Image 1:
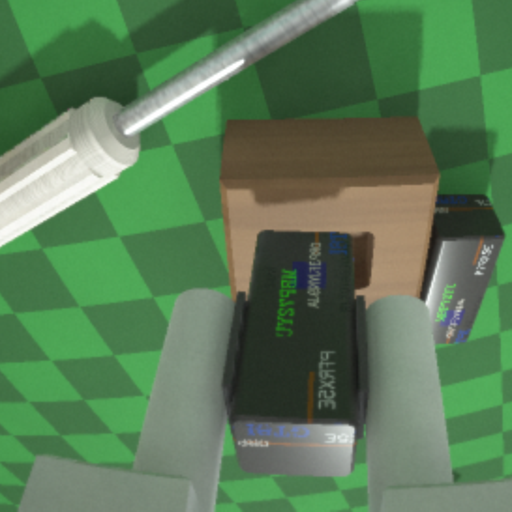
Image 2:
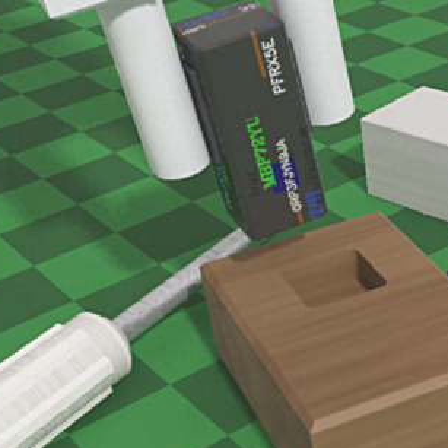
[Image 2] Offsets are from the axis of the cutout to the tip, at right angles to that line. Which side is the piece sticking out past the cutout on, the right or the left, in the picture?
left
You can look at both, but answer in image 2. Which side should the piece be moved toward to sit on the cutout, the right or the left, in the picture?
right
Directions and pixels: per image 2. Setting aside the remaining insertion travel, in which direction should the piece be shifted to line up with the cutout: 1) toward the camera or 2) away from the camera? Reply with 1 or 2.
1
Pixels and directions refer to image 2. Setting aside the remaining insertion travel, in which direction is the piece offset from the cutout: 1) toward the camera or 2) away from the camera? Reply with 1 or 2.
2
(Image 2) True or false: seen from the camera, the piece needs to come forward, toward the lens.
True
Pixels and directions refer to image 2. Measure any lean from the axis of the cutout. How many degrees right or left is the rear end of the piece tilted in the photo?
5.2° left.
